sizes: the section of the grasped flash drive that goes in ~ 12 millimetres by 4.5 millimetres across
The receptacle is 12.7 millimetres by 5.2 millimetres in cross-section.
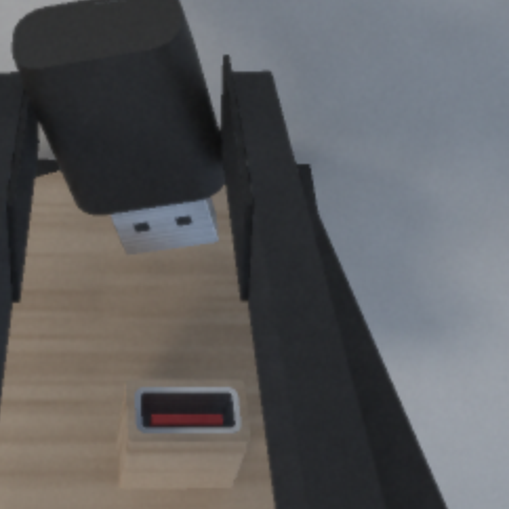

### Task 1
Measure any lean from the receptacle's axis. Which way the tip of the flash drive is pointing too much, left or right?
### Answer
It points too much to the right.
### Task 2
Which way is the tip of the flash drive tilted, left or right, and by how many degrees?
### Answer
Right, 18 degrees
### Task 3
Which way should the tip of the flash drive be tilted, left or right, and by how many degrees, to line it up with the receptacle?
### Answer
Left, 18 degrees
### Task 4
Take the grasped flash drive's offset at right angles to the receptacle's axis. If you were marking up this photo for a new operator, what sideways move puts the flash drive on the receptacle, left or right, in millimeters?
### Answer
Right, 7.3 mm
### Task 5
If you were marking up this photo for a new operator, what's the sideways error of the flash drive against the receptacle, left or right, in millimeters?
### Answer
Left, 7.3 mm
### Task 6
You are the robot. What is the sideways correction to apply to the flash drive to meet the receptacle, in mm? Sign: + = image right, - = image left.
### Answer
+7.3 mm
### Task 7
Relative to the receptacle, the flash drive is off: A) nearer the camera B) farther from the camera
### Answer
B
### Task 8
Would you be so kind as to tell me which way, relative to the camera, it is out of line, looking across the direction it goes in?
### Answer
Away from the camera
